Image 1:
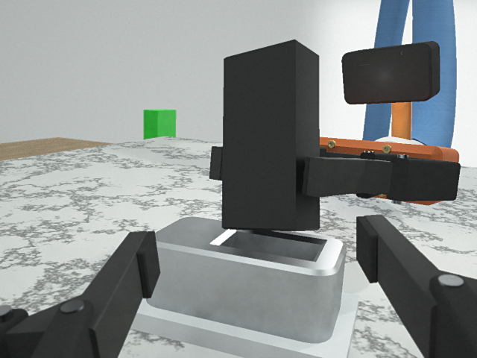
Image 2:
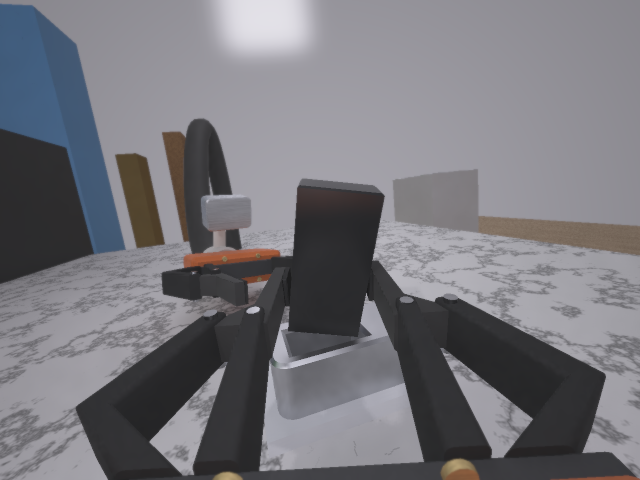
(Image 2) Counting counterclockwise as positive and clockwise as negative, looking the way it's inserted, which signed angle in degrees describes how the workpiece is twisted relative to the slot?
-17°
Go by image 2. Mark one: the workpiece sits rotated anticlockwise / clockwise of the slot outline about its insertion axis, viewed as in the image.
clockwise
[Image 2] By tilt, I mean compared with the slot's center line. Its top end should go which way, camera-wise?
Away from the camera.
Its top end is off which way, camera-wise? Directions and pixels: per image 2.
Toward the camera.
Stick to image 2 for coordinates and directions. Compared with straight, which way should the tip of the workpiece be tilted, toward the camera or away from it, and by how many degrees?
Toward the camera, 13°
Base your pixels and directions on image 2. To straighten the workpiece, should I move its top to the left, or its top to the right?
Top to the left
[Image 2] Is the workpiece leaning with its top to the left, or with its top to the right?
Top to the right
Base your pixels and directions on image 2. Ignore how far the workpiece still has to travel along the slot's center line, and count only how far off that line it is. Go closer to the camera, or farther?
Closer.
